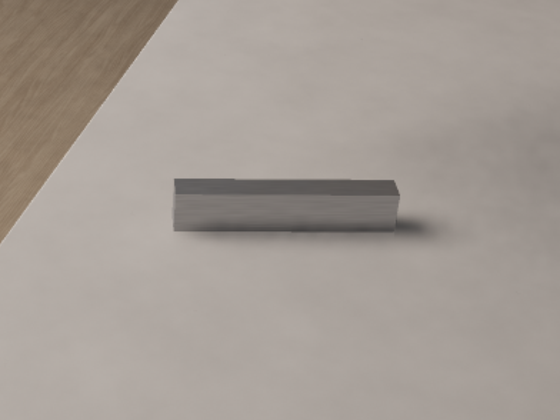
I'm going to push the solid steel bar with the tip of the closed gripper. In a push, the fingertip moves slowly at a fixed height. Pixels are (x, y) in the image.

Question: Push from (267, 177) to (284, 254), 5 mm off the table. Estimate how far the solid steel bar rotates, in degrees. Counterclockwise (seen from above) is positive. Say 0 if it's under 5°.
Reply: 27
